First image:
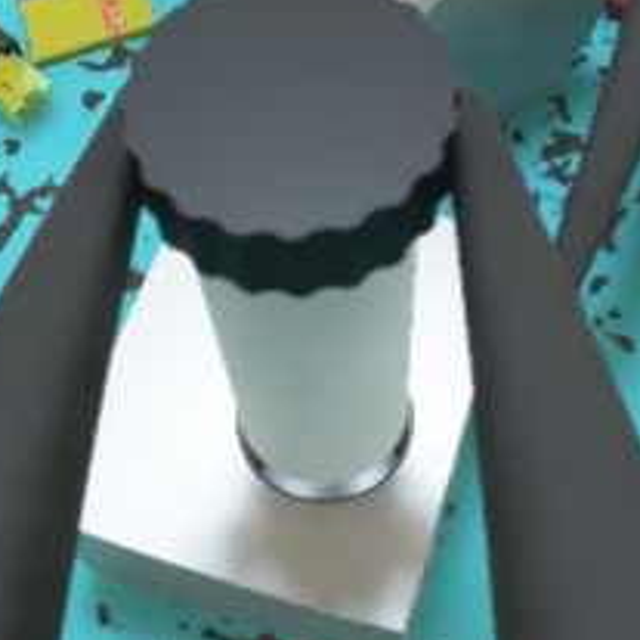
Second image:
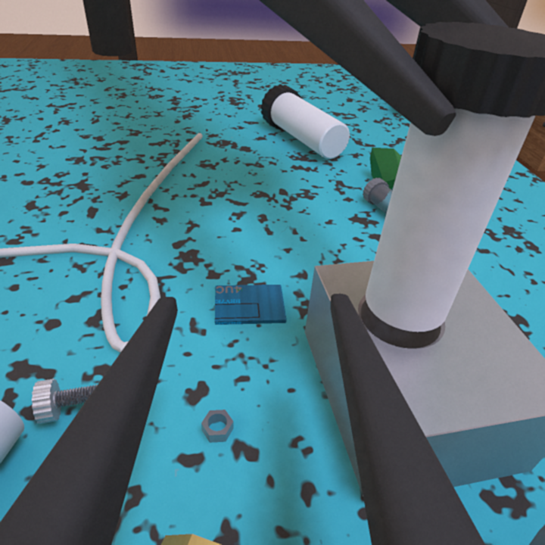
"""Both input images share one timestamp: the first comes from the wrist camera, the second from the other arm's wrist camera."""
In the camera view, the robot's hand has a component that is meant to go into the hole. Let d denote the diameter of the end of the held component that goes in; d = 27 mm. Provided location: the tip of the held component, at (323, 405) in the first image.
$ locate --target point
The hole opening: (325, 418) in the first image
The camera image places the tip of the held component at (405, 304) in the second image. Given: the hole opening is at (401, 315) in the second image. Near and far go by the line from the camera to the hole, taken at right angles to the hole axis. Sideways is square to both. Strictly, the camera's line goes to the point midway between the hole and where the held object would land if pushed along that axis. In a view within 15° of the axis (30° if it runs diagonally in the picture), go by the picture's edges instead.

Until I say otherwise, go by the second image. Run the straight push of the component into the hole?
Yes. It's lined up and straight, so slide it straight in.

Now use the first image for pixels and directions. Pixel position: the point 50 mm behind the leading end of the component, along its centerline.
(305, 249)

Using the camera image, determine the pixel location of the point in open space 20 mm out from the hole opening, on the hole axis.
(320, 369)

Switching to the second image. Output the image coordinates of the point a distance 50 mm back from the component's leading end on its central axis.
(452, 167)

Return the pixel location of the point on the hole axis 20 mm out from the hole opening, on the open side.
(416, 271)

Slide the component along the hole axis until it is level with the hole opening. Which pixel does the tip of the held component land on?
(401, 315)

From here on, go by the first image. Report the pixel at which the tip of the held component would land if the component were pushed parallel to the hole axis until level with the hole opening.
(324, 418)
